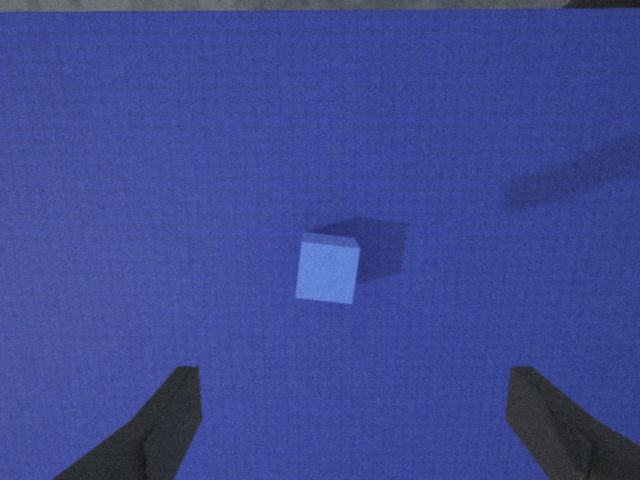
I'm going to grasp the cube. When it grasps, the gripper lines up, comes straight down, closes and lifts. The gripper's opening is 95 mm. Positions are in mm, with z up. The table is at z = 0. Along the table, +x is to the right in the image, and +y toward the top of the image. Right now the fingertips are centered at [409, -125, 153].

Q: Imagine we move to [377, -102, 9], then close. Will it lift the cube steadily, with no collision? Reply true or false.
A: false

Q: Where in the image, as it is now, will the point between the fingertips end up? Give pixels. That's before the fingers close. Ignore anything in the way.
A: [289, 235]

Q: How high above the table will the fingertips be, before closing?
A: 9 mm
